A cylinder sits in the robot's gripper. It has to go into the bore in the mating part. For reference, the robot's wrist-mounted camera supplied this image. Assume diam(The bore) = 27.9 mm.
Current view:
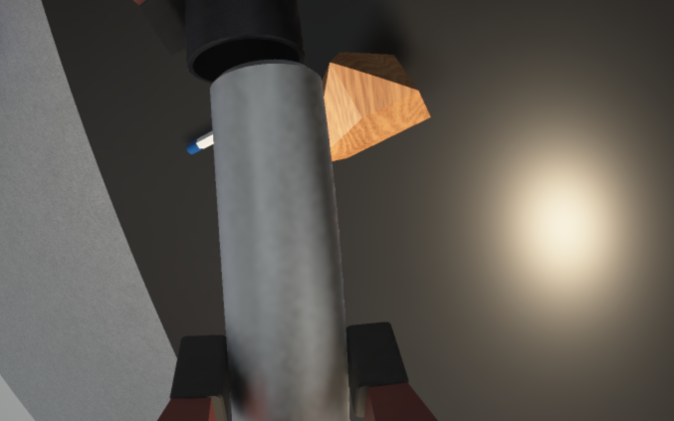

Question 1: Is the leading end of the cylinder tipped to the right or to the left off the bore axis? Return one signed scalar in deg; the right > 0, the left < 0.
0

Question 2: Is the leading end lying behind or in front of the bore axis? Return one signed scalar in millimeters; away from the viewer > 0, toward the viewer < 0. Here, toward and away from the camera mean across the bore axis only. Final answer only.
-3.9

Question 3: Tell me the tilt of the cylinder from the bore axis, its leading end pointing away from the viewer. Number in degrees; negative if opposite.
0

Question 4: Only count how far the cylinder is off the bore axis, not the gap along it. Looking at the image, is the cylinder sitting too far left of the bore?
No

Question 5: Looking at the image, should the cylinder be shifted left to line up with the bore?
Yes
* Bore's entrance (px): [246, 64]
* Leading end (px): [265, 80]
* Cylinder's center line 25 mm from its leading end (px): [274, 178]
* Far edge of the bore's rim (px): [249, 84]
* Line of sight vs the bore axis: 65°
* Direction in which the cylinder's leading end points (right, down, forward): [-0.07, -0.99, 0.12]
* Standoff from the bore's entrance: 6.7 mm
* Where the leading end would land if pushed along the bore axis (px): [262, 56]
